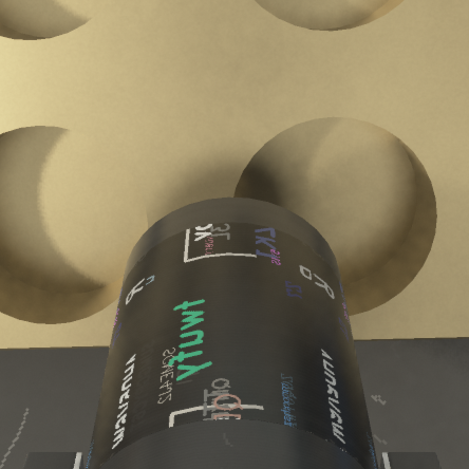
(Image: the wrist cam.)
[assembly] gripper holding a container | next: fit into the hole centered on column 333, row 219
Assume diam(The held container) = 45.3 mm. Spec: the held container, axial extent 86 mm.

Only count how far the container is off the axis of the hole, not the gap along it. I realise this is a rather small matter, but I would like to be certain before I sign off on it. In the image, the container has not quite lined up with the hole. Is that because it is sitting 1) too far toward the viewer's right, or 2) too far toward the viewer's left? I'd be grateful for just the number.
2
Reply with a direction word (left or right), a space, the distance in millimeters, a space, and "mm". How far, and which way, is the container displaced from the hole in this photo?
left 24.4 mm
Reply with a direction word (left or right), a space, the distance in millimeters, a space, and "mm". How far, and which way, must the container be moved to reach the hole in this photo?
right 24.4 mm
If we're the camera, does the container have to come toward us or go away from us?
toward us
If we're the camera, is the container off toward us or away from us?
away from us
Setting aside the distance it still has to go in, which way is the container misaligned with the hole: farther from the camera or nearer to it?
Farther
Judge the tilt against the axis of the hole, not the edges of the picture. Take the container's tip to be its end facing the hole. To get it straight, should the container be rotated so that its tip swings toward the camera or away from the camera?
Away from the camera
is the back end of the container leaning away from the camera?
yes
